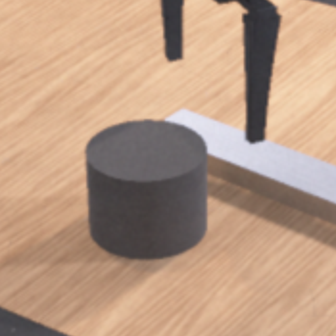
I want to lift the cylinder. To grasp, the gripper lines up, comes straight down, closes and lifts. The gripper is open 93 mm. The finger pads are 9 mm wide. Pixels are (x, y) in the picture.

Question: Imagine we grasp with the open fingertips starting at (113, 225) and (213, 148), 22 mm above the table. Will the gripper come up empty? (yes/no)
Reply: no
